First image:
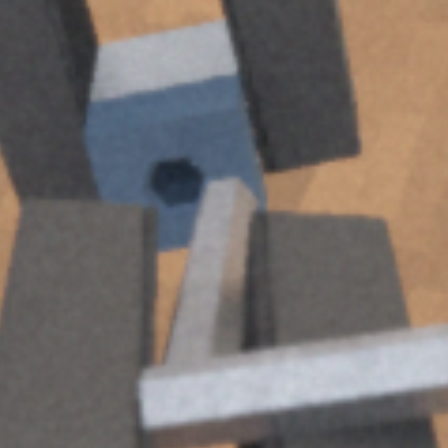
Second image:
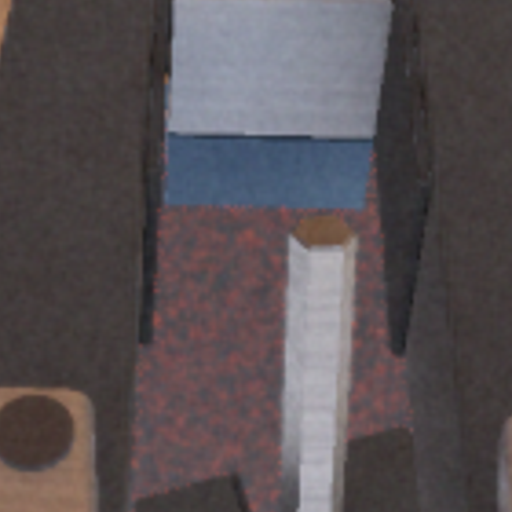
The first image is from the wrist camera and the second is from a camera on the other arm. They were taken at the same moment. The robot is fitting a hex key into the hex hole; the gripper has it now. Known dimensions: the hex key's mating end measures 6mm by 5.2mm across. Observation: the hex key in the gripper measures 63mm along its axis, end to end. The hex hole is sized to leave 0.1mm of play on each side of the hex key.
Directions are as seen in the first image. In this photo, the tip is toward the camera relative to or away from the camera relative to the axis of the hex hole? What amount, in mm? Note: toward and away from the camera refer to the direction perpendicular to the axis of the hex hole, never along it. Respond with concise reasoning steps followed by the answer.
The first image: tip at (228, 204), hex hole at (176, 185)
The second image: tip at (323, 231), hex hole at (261, 137)
Let g be the gap along the axis, d the offset away from the first image's camera, and s the offset to the right in the first image
s ≈ 5.3 mm
In the first image it looks 1.5 mm out along the axis: 0.48 g + 0.88 d - 0.03 s = 1.5
In the second image it looks 7.6 mm out along the axis: 0.67 g - 0.69 d - 0.26 s = 7.6
Solving: g = 9.8 mm, d = -3.5 mm
=> 3.5 mm toward

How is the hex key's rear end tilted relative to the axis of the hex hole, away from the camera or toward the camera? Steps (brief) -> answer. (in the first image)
If it were straight, the hex key would be seen about 29° from end-on
It's seen about 13° from end-on
Its rear end leans 29 - 13 = 16° toward the camera, so its tip points away from the camera
=> Toward

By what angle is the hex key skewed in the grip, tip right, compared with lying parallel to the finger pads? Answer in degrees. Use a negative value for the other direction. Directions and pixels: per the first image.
5
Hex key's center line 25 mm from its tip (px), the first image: (216, 270)
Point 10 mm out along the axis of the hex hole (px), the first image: (173, 232)
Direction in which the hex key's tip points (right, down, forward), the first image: [0.11, -0.20, 0.97]
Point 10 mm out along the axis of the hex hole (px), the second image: (254, 212)
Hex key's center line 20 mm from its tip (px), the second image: (315, 411)
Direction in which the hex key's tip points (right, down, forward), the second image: [0.01, -0.93, -0.37]
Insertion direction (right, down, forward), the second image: [0.04, -0.79, -0.61]
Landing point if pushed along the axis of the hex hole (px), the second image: (333, 156)
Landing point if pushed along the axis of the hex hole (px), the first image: (229, 158)
